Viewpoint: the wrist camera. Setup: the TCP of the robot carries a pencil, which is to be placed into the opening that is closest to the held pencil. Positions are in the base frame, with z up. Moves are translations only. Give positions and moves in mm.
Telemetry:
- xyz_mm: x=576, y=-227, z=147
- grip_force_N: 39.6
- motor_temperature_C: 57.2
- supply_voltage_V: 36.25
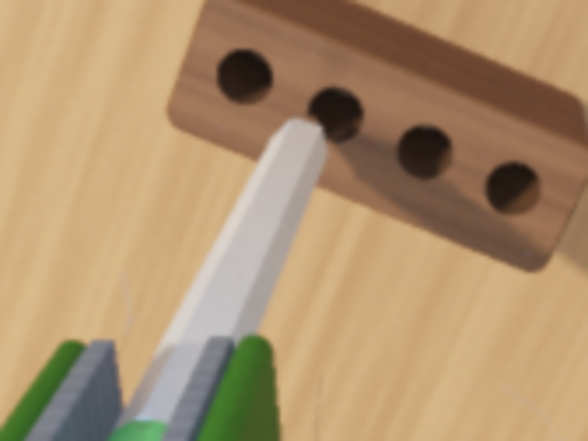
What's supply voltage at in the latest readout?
36.25 V
